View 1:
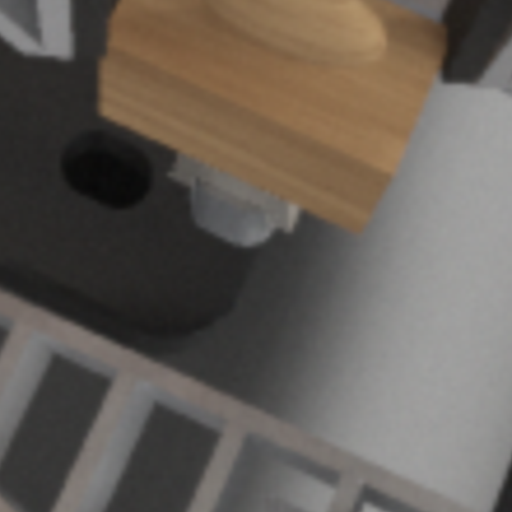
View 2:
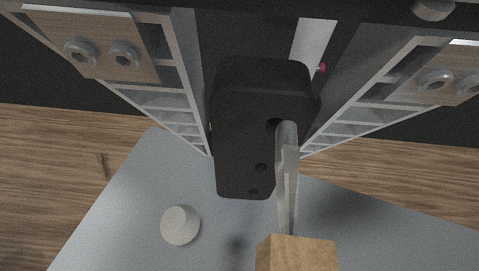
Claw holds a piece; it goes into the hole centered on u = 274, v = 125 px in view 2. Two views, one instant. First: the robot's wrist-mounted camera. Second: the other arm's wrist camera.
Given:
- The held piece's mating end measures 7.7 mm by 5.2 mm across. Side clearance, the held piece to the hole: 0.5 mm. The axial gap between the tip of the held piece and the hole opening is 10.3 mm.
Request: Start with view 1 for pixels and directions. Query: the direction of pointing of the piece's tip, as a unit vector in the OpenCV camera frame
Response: [-0.05, 0.43, 0.90]

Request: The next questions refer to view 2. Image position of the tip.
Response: [285, 128]

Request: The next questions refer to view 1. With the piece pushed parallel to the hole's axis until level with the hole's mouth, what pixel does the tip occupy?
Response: [223, 231]

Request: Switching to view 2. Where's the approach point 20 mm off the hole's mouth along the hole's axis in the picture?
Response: [277, 178]

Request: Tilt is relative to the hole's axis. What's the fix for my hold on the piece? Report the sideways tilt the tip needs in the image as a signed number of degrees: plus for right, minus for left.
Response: -4°

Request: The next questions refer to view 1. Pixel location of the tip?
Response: [231, 210]

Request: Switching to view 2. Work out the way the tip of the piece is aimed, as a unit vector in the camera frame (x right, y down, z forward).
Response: [0.11, -0.83, 0.55]

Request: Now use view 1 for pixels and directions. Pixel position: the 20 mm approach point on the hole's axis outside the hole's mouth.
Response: [108, 118]

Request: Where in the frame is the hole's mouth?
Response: [106, 169]

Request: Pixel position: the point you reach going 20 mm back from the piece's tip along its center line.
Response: [249, 144]

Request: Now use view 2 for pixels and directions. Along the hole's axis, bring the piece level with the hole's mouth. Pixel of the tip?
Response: [283, 101]

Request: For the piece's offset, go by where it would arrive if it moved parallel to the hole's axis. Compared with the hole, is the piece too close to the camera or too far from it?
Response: Too close

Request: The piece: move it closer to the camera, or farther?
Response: Farther
